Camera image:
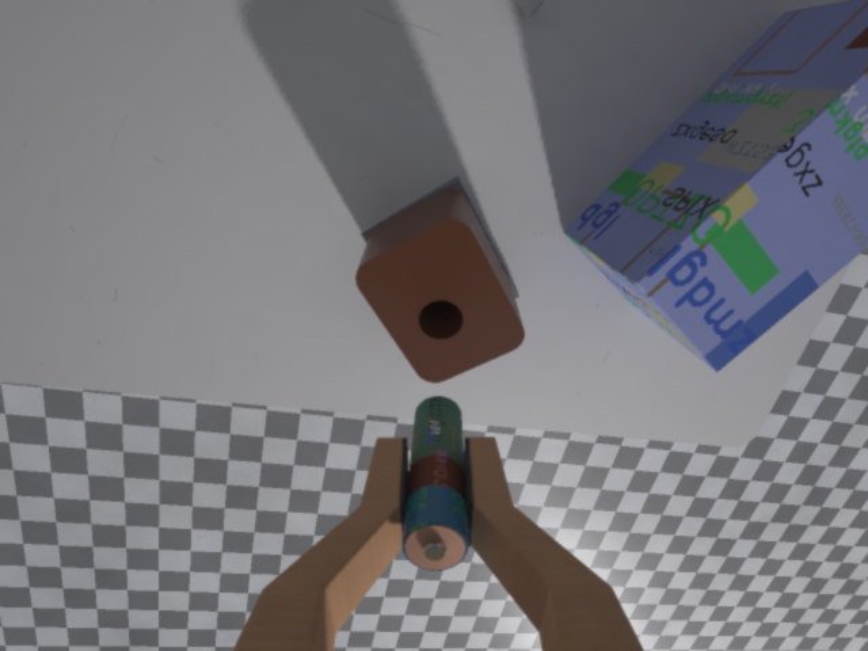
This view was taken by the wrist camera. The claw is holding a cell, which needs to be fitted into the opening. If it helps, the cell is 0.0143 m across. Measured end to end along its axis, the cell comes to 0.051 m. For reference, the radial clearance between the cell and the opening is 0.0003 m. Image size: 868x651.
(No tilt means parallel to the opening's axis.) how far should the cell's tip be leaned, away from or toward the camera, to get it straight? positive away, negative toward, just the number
-5.7°

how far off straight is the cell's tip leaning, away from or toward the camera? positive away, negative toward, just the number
+5.7°

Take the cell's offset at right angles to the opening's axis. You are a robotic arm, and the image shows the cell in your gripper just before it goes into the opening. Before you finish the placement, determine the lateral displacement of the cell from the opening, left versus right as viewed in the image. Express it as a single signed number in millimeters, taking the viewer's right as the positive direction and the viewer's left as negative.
-0.8 mm

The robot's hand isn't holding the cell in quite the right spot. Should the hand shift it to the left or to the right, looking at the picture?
It should shift it to the right.

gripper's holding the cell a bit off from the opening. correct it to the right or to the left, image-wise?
to the right

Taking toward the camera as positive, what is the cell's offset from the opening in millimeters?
-17.7 mm

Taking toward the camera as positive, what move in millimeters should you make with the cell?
17.7 mm
